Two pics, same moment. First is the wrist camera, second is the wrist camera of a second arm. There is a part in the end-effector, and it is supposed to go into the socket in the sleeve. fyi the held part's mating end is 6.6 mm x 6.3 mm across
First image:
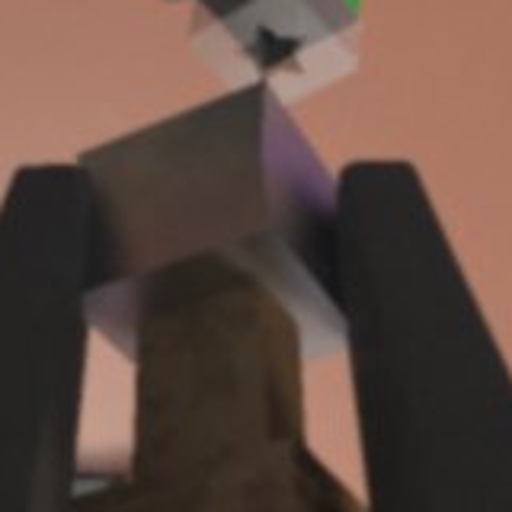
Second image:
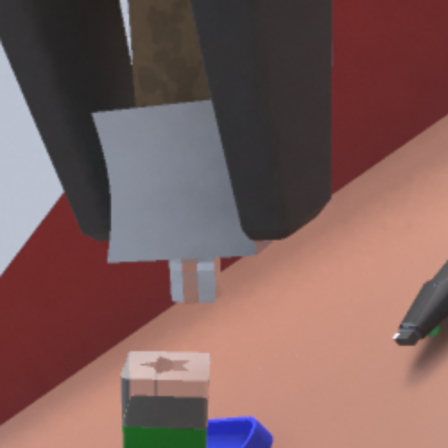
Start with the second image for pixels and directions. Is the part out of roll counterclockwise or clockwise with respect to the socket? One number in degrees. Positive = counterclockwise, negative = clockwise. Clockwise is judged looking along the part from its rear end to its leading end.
-10.5
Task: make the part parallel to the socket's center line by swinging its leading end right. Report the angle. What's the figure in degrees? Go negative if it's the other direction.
-4.4
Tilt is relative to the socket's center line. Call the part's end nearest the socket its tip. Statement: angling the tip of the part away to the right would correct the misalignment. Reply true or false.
false
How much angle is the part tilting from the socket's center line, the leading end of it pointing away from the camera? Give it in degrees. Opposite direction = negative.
-5.4
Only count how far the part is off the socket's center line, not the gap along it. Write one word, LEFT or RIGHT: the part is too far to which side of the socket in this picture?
RIGHT
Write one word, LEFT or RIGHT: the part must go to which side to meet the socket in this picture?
LEFT
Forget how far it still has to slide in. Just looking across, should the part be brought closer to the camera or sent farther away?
farther away
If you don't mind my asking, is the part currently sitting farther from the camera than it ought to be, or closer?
closer
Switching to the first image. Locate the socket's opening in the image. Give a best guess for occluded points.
(272, 54)
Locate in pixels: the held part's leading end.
(215, 129)
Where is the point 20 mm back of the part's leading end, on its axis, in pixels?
(218, 309)
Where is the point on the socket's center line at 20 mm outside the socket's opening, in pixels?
(253, 211)
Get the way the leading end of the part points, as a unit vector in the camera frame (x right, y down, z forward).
[-0.02, -0.79, 0.61]
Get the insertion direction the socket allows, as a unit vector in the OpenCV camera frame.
[0.10, -0.78, 0.62]
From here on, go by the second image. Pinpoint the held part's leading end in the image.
(197, 300)
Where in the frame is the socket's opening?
(167, 365)
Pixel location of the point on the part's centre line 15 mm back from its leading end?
(191, 172)
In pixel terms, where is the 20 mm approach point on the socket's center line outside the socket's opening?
(168, 211)
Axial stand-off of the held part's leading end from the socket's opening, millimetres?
9.5 mm
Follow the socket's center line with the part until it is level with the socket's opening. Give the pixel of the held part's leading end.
(195, 370)
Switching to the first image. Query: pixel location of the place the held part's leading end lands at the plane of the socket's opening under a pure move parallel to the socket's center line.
(227, 60)
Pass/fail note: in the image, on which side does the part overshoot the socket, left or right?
Left
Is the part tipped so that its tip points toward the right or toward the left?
Its tip points toward the left.
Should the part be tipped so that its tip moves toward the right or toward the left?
Its tip should move toward the right.
